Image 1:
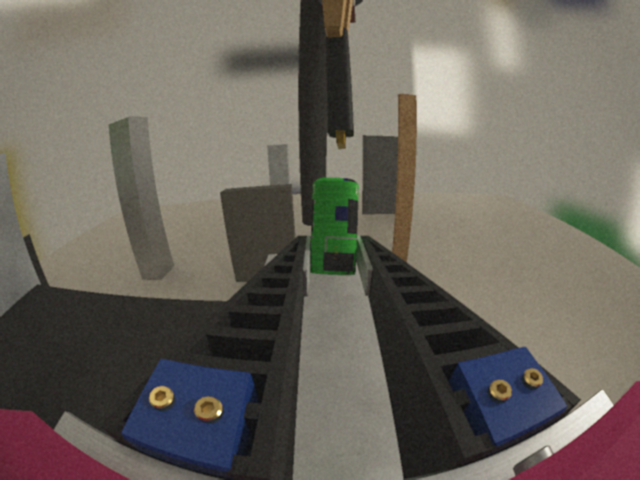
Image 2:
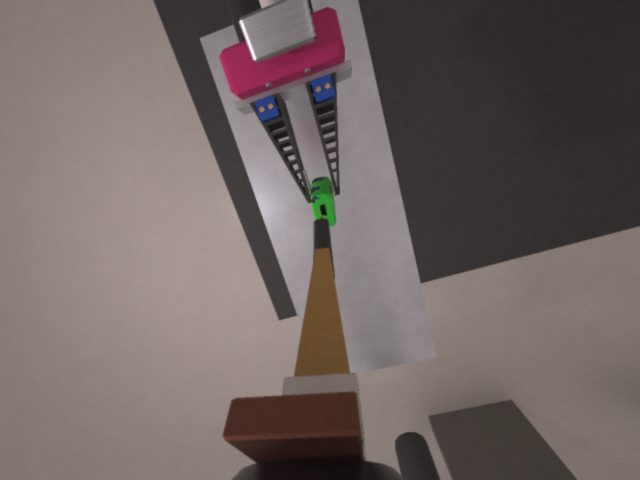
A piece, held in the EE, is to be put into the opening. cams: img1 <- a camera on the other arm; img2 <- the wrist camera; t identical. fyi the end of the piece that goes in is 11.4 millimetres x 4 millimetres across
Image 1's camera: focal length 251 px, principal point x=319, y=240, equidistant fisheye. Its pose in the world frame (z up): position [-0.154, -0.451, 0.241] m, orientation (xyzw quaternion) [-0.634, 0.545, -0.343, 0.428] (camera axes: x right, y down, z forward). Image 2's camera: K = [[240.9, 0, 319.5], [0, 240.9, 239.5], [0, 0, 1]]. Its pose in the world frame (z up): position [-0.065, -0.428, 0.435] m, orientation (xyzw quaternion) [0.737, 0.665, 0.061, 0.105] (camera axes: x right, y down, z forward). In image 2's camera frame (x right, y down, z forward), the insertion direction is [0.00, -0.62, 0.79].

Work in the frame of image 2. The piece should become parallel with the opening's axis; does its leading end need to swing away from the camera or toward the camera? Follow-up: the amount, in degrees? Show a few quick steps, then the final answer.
Leading end at x=321, y=222
30 mm back along its center line: x=322, y=240
If it were straight, that would be at x=321, y=245
The difference has a component of 4.2 px toward the camera
At about 1.07 px/mm, that's 4.2 / 1.07 = 3.9 mm
Its rear end leans asin(3.9 / 30) = 7° that way, so its leading end points away from the camera
Answer: toward, 7 degrees

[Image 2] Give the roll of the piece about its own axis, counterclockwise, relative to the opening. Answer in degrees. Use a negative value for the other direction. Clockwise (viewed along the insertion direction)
-3
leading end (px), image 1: x=341, y=146
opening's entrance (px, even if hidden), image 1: x=336, y=185
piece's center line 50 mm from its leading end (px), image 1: x=338, y=59
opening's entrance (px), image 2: x=323, y=210
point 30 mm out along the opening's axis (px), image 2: x=323, y=229
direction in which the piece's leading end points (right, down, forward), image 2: [-0.02, -0.51, 0.86]
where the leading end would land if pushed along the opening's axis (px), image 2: x=321, y=210
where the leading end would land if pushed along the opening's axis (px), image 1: x=340, y=185
